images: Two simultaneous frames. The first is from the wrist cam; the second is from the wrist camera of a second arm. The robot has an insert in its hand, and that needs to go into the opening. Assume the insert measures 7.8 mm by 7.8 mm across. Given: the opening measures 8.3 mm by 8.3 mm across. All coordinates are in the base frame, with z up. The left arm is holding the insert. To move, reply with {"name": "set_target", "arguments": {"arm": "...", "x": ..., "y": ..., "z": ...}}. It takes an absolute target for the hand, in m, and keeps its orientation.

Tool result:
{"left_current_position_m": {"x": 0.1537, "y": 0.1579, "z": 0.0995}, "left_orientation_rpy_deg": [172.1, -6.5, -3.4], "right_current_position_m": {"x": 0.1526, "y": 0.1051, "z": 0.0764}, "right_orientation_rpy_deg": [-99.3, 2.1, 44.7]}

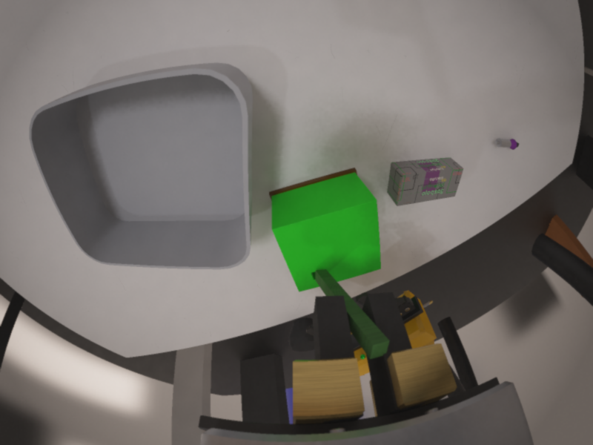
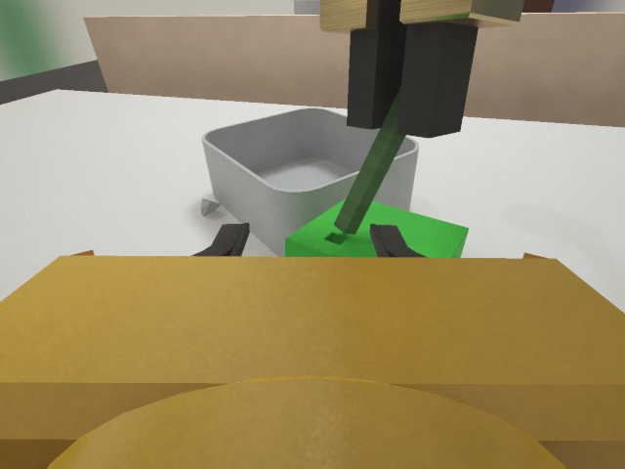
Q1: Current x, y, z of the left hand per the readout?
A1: {"x": 0.1537, "y": 0.1579, "z": 0.0995}
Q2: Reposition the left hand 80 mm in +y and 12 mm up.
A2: {"name": "set_target", "arguments": {"arm": "left", "x": 0.1537, "y": 0.2379, "z": 0.1115}}
